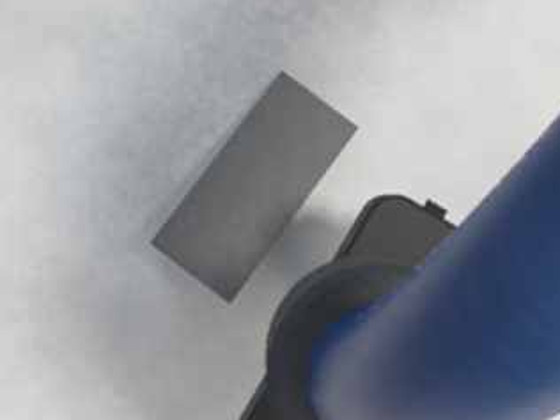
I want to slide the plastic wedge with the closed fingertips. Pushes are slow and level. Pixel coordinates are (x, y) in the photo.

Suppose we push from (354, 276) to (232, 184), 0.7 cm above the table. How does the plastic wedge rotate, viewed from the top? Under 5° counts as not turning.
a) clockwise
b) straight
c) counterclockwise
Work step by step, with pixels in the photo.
In the photo, it goes mostly left.
The center of mass is at (239, 207).
The push's line passes above the center of mass.
Pushing left, above the center of mass, turns it counterclockwise.
Answer: c
